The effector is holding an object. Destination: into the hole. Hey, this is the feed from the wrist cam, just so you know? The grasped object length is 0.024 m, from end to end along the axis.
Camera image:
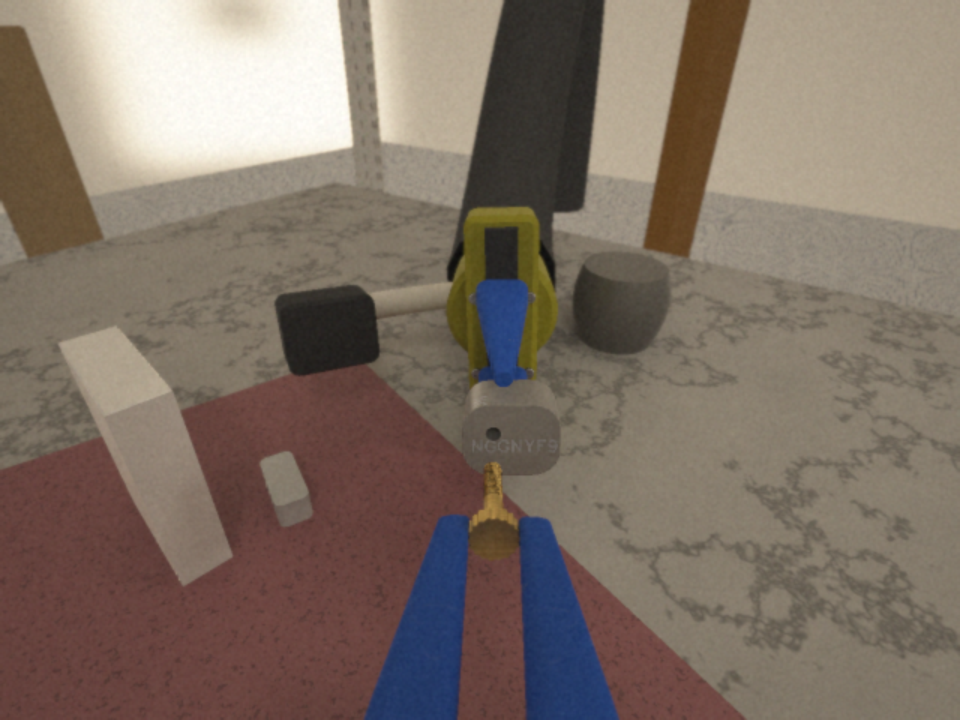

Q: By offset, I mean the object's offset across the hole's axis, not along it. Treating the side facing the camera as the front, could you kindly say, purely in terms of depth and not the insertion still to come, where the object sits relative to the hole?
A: In front of it
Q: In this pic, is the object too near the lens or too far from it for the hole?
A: Too near
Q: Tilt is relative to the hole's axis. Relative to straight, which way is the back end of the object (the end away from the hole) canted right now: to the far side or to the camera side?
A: Camera side
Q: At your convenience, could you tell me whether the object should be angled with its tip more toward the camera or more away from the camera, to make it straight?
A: Toward
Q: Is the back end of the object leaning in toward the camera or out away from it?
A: toward
